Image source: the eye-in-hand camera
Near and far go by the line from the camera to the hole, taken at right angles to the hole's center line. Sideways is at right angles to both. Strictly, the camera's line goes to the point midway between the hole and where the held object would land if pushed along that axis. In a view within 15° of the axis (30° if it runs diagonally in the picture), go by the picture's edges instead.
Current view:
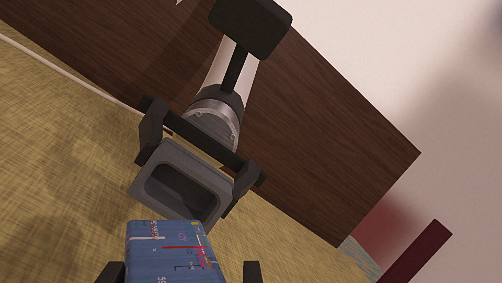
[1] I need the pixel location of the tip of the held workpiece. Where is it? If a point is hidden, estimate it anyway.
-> (164, 233)

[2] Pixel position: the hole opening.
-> (180, 195)

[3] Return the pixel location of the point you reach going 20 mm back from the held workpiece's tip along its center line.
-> (168, 255)

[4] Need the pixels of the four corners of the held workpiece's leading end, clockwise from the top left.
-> (128, 220), (200, 220), (197, 245), (125, 247)

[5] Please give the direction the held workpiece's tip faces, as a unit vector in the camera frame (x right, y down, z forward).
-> [-0.32, -0.22, 0.92]

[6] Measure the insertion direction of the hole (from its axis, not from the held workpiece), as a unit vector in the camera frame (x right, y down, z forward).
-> [-0.09, -0.16, 0.98]

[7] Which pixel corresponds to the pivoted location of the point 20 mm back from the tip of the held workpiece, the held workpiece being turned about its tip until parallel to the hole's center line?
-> (156, 253)

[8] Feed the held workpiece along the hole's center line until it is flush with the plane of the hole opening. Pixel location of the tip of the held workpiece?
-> (173, 209)

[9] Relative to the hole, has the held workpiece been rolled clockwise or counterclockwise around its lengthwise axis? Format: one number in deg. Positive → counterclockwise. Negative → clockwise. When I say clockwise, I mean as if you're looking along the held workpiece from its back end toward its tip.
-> 27

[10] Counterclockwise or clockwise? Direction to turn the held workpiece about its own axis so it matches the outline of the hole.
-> Clockwise

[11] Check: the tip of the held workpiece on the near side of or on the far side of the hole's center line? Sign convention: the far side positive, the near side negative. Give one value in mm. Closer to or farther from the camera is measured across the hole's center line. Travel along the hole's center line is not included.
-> 9

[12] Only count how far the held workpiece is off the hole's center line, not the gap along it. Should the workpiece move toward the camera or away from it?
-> toward

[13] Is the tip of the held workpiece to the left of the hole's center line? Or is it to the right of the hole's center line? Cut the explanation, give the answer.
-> Left

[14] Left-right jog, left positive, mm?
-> -1 mm

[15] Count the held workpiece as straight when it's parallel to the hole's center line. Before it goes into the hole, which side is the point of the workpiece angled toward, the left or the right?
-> It's angled toward the left.
